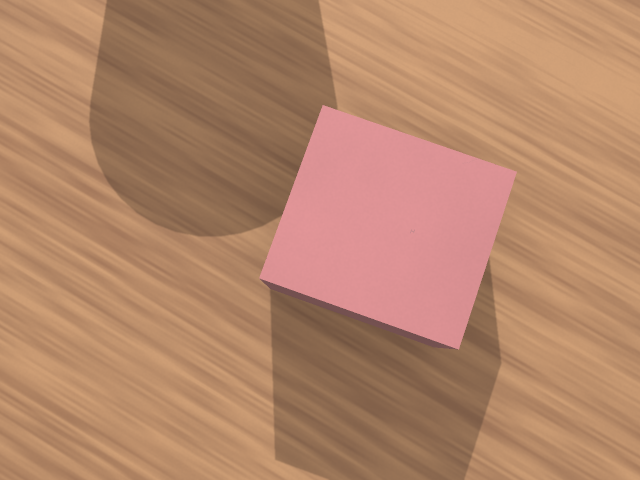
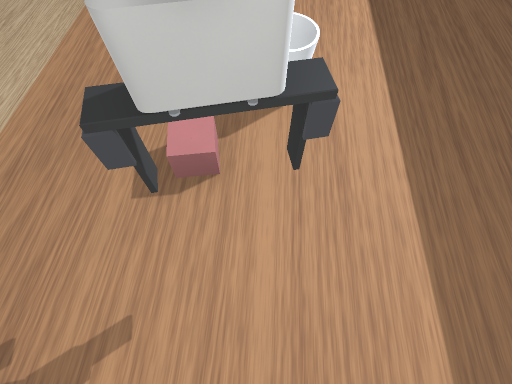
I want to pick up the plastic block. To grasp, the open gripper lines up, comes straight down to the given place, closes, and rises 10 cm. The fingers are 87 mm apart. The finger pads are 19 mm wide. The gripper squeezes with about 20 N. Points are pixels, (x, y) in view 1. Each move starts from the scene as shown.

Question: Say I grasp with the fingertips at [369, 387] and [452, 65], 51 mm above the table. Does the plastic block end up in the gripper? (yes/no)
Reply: no

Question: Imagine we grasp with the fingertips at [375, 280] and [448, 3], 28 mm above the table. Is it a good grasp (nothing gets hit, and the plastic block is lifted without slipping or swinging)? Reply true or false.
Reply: false

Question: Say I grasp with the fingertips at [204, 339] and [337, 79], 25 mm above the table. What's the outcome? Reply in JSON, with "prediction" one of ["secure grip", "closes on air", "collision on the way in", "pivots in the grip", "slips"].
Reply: {"prediction": "slips"}

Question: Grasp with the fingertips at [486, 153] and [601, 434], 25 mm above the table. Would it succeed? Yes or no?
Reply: No

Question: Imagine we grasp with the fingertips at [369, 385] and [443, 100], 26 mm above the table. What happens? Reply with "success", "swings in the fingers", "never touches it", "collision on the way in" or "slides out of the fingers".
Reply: success

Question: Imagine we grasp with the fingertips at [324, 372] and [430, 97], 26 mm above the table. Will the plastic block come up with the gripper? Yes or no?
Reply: Yes

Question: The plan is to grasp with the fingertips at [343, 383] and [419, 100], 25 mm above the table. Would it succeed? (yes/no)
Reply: yes

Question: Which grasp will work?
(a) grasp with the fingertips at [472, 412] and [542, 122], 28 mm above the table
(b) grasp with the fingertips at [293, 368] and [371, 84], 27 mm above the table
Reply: (b)

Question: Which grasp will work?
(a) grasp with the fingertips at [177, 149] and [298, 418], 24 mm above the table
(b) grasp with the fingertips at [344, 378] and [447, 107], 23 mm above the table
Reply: (b)
